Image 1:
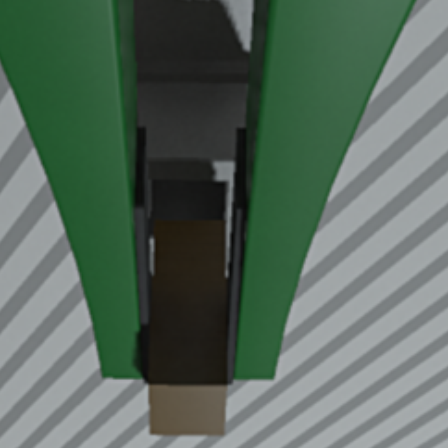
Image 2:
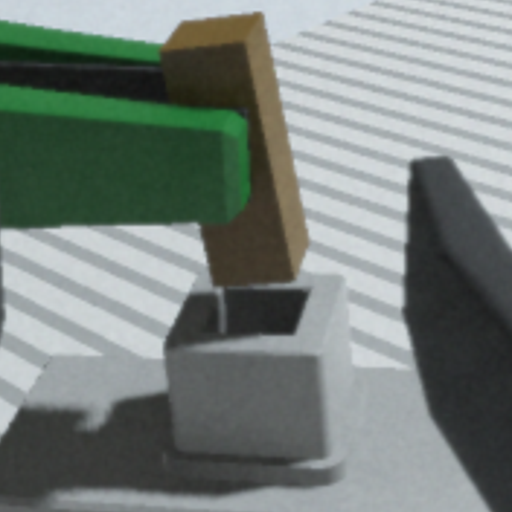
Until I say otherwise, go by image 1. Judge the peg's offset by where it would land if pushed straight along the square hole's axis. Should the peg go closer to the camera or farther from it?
Closer

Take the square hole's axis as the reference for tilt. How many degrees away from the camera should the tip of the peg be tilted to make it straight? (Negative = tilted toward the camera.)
-6°

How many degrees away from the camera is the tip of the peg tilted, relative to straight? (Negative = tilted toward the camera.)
6°

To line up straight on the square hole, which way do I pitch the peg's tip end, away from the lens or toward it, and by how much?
Toward the lens, 6°
